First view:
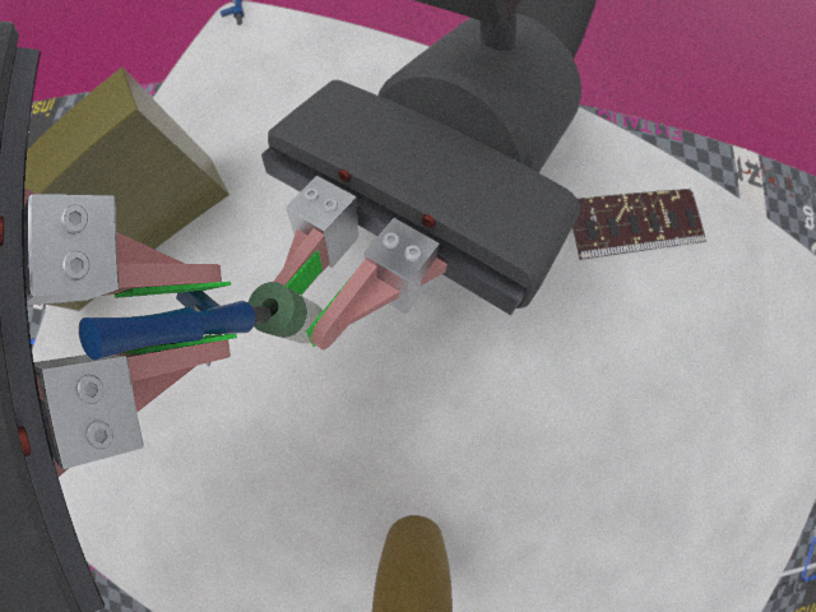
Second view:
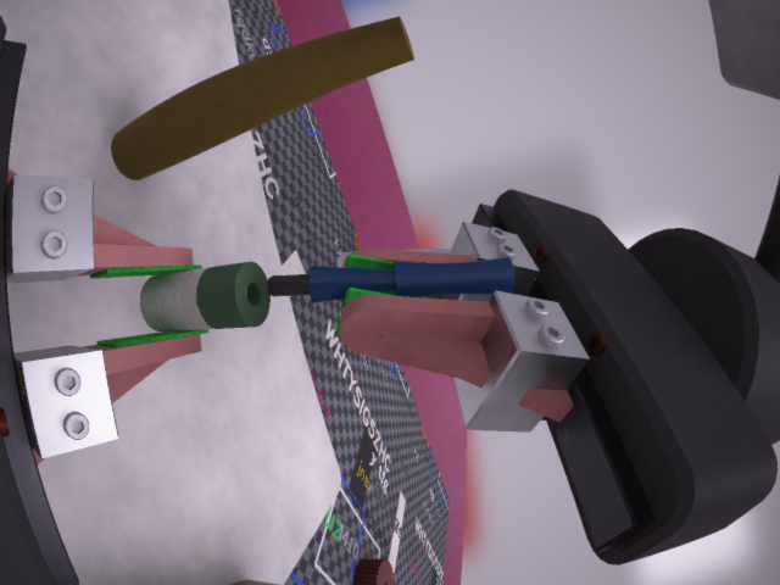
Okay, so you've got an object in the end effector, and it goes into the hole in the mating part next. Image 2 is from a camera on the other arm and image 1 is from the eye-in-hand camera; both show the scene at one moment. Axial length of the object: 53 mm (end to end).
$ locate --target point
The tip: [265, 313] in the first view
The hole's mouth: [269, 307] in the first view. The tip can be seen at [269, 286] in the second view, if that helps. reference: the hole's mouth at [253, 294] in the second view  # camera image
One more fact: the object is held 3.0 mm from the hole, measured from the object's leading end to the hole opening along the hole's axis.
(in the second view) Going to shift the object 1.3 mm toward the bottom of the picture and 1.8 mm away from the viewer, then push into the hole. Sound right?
Not yet. That move goes the wrong way. Swing the object's back end 3° toward the top of the picture and 18° toward the viewer, pivoting on its tip. Move the object 1.3 mm toward the bottom of the picture and 1.8 mm toward the viewer. Then slide it straight in.
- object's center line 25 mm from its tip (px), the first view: [196, 323]
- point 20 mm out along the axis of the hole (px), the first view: [234, 292]
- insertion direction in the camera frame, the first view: [0.14, 0.19, 0.97]
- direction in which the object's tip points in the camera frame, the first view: [0.35, -0.06, 0.94]
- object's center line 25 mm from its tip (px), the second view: [385, 281]
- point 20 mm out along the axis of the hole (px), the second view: [340, 285]
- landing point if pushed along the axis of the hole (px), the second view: [257, 287]
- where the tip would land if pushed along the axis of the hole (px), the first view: [269, 315]
